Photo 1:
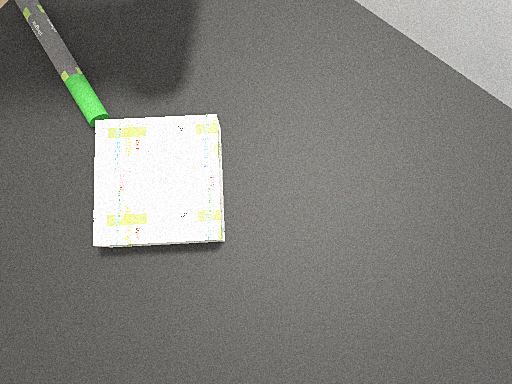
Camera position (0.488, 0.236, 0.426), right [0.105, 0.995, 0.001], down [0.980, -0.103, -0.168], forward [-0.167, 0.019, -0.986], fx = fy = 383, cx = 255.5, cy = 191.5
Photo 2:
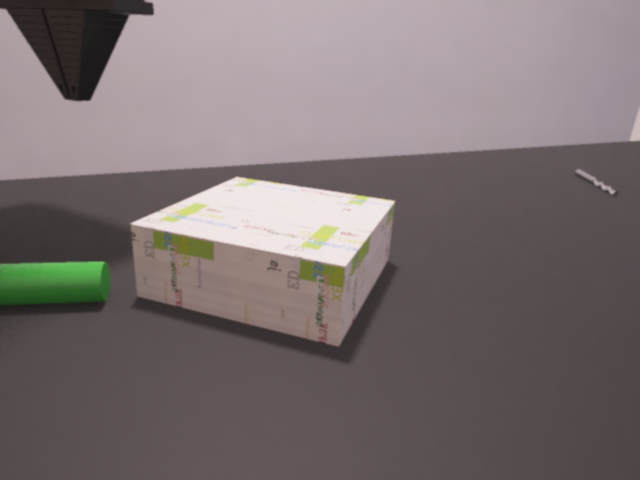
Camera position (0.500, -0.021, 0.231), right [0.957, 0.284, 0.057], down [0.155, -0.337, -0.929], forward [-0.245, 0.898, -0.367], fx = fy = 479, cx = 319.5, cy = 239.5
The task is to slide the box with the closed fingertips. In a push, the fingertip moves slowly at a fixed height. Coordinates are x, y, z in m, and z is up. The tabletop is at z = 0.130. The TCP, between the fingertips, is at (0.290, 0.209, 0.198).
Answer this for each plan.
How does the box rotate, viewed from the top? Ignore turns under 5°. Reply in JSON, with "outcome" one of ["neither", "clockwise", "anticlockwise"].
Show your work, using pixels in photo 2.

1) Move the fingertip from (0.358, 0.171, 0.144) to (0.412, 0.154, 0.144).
Center of mass: (277, 244)
Path: (147, 229) to (231, 259)
Looking along the push, its line passes 0.022 m right of the center of mass.
Pushing on the right turns it counterclockwise.
Answer: {"outcome": "anticlockwise"}
